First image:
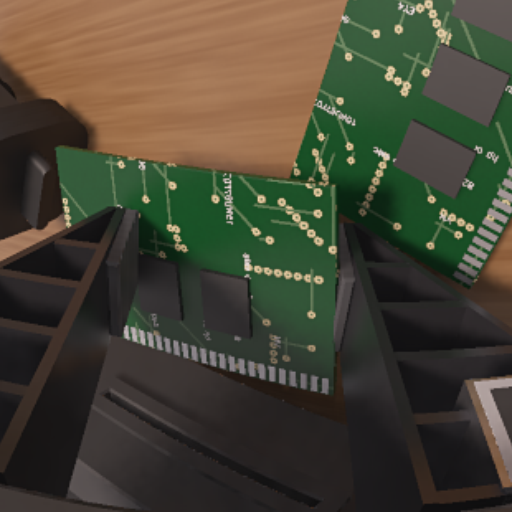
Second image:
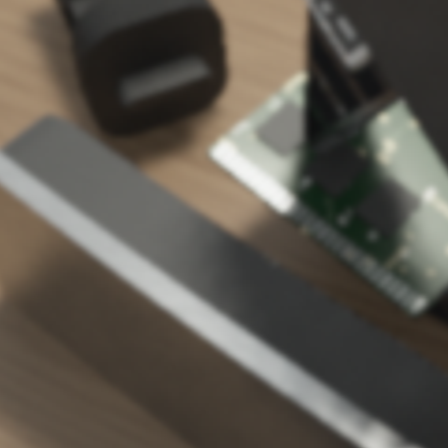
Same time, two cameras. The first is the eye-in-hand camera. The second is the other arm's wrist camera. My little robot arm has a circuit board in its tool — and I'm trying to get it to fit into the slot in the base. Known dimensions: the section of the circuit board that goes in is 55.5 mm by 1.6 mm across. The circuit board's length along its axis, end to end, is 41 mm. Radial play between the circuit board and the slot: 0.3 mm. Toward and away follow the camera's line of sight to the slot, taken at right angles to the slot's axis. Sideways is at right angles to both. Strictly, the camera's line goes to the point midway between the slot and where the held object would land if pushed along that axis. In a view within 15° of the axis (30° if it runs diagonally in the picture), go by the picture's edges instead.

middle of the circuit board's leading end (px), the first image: [196, 359]
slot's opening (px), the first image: [198, 445]
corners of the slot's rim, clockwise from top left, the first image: [103, 394], [110, 389], [319, 498], [312, 505]
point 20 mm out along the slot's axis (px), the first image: [189, 374]
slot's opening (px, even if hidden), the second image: [249, 290]
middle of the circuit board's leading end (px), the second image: [307, 234]
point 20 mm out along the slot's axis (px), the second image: [316, 226]
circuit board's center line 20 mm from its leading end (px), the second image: [368, 176]
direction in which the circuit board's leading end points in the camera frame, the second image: [-0.58, 0.56, -0.60]
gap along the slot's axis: 19.9 mm
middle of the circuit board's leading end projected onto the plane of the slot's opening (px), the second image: [242, 297]
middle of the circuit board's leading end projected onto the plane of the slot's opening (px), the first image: [204, 430]

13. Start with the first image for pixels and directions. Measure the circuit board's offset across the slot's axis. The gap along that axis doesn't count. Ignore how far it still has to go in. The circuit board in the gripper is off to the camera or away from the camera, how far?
Away from the camera, 4.6 mm.

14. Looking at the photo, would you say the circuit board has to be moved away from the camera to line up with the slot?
No

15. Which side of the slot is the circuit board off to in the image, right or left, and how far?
Right, 1.5 mm

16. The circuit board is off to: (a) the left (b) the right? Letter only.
b

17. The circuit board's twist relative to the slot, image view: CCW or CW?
CCW

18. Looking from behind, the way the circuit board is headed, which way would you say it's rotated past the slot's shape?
Counterclockwise.

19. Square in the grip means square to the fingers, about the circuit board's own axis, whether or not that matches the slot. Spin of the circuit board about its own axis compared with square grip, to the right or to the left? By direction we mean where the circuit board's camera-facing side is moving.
left
